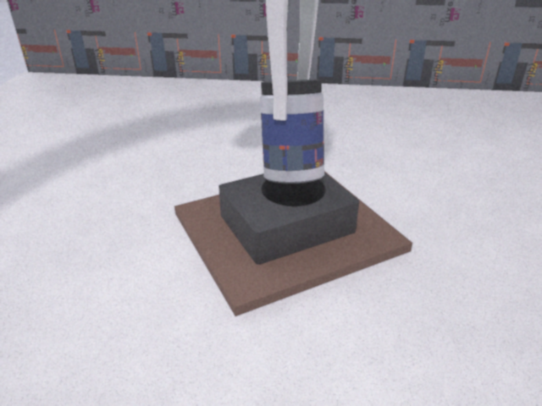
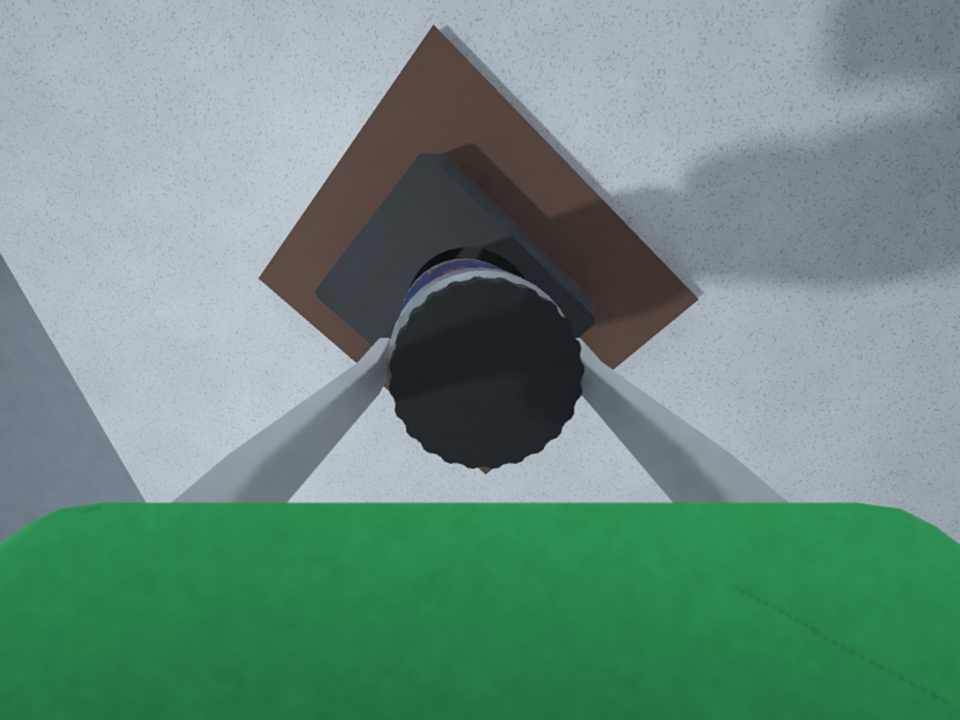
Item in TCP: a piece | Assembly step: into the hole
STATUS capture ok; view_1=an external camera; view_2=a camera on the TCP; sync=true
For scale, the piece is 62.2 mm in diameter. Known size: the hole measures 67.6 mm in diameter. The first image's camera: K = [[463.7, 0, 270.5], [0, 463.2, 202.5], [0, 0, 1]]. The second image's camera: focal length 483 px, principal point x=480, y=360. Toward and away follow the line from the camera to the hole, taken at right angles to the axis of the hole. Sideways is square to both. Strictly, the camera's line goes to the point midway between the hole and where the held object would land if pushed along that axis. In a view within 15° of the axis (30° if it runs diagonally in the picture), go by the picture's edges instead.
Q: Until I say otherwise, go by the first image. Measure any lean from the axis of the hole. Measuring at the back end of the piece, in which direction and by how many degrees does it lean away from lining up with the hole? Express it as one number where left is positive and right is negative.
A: +3°
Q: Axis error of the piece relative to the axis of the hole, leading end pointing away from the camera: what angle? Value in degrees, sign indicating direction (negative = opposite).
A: -17
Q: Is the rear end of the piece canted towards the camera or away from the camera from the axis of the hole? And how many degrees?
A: Away, 17 degrees
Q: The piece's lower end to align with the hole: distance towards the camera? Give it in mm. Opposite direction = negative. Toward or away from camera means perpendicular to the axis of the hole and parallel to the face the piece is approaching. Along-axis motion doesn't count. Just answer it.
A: -0.1
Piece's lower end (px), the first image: x=294, y=176
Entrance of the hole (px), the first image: x=293, y=188
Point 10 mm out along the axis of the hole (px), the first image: x=293, y=180
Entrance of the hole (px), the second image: x=469, y=313
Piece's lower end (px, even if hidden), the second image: x=464, y=323
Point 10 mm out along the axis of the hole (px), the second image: x=466, y=319
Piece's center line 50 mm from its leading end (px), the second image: x=474, y=345
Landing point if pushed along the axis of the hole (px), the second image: x=469, y=314
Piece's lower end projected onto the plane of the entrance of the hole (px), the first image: x=293, y=188
